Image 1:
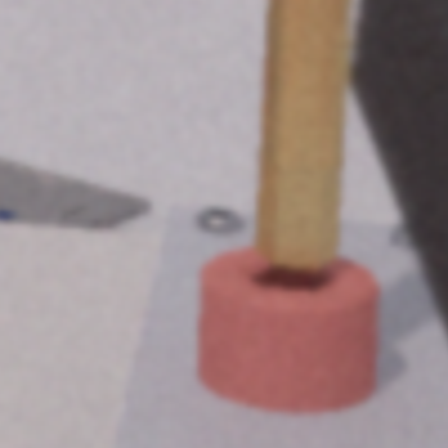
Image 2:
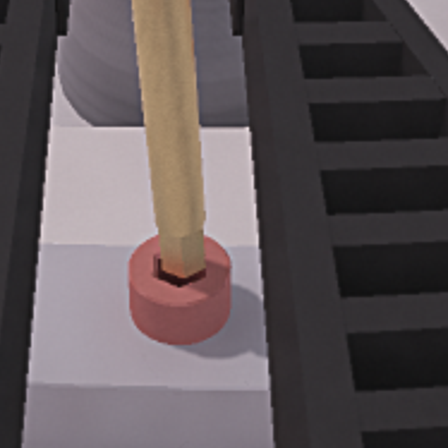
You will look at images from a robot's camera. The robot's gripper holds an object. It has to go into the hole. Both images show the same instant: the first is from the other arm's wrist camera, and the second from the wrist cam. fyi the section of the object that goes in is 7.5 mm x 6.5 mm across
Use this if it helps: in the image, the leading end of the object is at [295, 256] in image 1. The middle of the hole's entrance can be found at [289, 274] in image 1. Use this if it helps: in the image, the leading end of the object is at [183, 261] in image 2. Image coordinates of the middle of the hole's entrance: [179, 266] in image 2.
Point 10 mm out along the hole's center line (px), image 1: [292, 169]
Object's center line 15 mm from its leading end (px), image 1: [304, 100]
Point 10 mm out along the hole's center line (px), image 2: [178, 221]
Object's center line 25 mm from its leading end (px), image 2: [173, 146]
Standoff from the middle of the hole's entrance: 2 mm
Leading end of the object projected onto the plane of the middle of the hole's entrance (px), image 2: [184, 268]
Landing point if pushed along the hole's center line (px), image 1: [295, 272]

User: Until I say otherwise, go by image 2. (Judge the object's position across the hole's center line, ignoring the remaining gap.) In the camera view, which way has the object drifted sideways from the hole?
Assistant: To the right

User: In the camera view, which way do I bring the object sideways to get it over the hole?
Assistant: To the left

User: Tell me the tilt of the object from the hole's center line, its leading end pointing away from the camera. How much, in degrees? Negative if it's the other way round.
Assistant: 1

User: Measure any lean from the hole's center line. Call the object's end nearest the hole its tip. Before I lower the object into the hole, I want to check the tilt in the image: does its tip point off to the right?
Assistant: Yes

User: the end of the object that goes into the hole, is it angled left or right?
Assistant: right

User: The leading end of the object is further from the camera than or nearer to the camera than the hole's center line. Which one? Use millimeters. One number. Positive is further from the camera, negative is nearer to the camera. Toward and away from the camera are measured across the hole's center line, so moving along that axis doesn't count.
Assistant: -1
